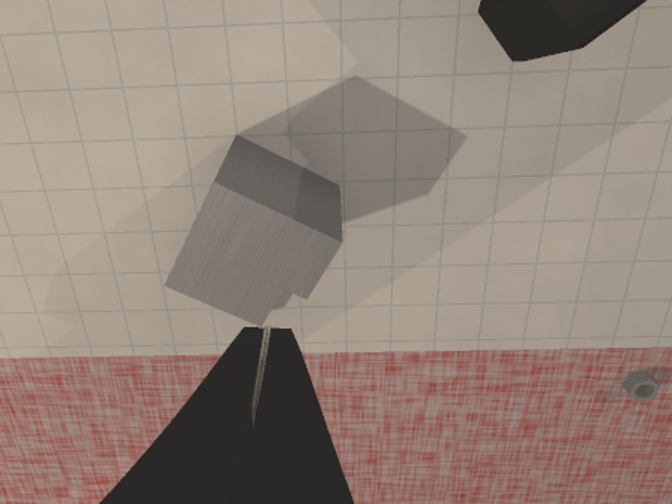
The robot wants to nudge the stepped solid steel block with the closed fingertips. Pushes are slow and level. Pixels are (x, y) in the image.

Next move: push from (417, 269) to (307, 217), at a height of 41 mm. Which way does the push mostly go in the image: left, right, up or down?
left

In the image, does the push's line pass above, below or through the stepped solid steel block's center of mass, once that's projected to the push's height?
Above it

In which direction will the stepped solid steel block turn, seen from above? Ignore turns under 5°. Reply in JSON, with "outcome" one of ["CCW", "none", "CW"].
{"outcome": "CCW"}
